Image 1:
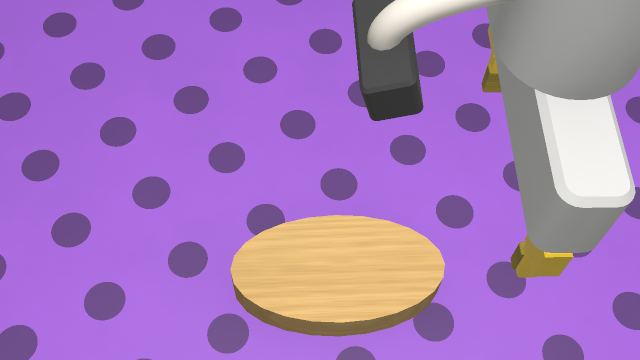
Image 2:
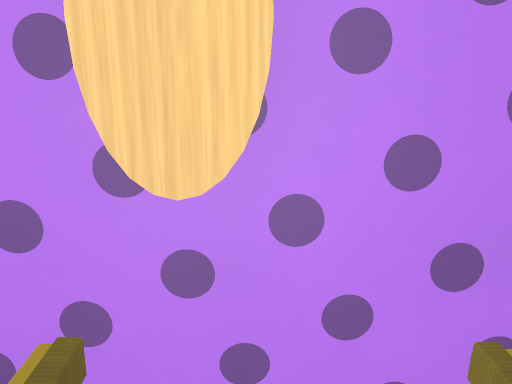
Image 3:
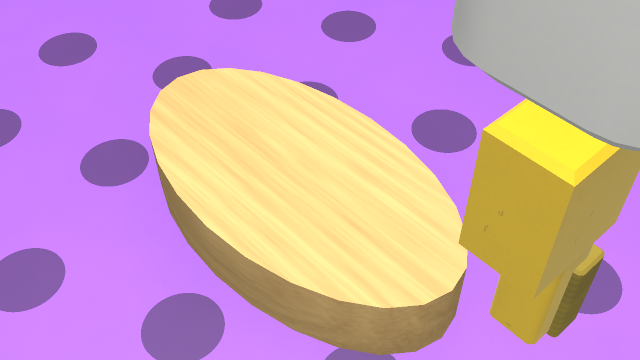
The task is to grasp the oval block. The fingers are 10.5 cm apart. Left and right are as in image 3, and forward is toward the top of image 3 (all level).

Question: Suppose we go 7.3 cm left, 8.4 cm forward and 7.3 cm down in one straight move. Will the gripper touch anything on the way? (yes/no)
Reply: yes
